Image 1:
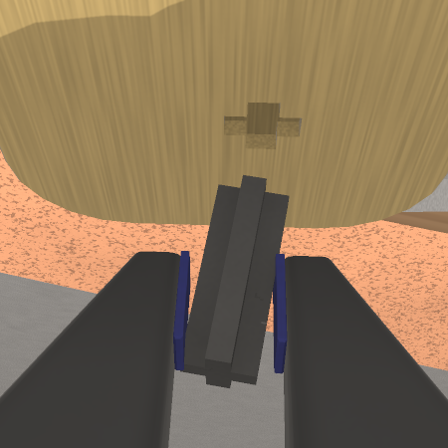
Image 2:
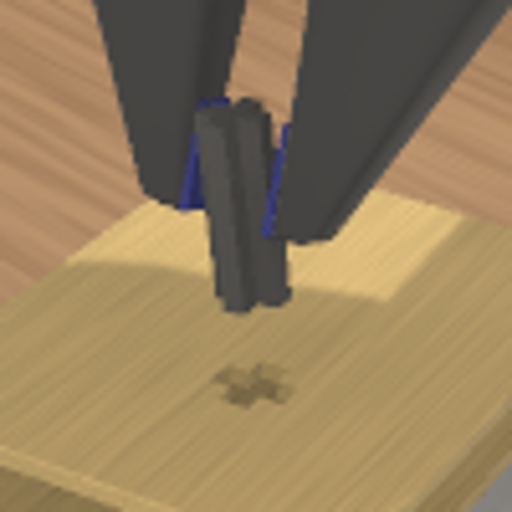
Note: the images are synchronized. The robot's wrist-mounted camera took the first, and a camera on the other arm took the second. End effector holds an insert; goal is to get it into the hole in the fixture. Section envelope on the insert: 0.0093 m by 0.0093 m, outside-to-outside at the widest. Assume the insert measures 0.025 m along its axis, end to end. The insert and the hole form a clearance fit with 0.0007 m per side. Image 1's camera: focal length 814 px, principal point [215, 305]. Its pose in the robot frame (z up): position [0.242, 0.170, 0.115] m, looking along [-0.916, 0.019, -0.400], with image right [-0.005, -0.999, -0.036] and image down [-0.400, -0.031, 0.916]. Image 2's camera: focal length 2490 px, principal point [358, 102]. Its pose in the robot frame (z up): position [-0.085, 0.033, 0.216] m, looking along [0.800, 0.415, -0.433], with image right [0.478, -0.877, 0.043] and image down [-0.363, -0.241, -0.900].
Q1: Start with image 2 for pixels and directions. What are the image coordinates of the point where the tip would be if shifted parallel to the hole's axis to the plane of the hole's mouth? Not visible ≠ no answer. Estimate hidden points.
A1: [251, 378]
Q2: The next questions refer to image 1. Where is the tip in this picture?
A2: [253, 196]
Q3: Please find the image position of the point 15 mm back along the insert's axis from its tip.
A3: [233, 298]
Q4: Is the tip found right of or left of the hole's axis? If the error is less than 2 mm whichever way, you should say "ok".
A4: ok
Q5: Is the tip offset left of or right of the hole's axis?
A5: Left
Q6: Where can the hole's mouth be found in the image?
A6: [262, 126]
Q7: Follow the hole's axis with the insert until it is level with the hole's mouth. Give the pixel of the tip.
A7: [254, 122]
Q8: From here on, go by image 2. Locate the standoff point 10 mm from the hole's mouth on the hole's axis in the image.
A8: [256, 316]
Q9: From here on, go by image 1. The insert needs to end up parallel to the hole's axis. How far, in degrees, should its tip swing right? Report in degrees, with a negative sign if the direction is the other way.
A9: -9
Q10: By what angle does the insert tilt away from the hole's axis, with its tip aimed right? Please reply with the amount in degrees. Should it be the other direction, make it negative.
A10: 9
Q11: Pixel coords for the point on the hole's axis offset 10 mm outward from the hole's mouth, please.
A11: [261, 188]
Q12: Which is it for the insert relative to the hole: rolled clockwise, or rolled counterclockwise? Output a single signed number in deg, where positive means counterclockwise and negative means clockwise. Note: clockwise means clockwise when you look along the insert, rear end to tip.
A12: 0
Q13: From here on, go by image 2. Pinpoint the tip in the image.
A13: [253, 298]
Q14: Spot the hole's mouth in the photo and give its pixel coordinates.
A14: [254, 384]
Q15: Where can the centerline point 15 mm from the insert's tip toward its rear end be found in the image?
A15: [241, 188]
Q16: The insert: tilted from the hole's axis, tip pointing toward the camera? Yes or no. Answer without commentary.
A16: Yes
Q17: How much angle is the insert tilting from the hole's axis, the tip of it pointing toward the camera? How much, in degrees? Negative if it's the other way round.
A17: 5
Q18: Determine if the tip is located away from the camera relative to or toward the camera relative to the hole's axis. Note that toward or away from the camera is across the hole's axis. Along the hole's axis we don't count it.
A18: Away
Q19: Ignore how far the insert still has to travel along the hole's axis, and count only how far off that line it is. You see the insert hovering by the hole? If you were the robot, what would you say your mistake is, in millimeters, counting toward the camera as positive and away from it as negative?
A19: -1 mm
